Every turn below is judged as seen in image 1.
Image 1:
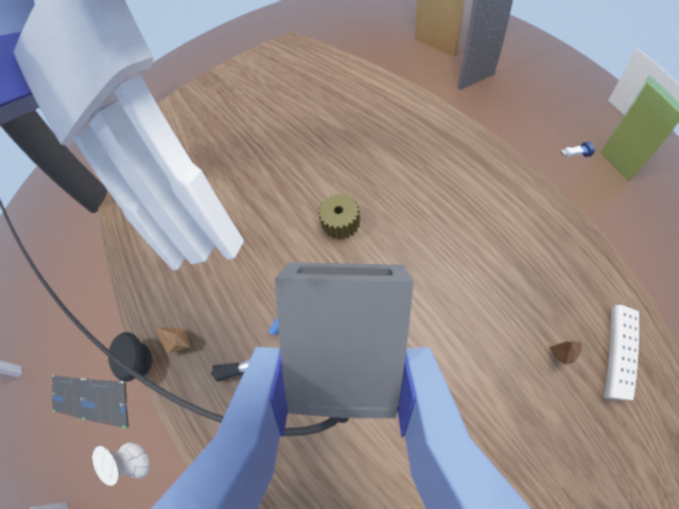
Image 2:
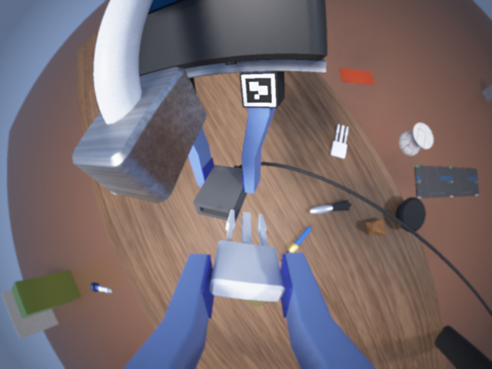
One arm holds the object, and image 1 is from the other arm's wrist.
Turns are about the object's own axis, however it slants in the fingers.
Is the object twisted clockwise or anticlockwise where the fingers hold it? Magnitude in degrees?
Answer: Clockwise, 10°

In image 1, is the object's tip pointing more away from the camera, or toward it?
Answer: Away

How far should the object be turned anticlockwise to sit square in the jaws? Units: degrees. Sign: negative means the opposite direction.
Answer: 10
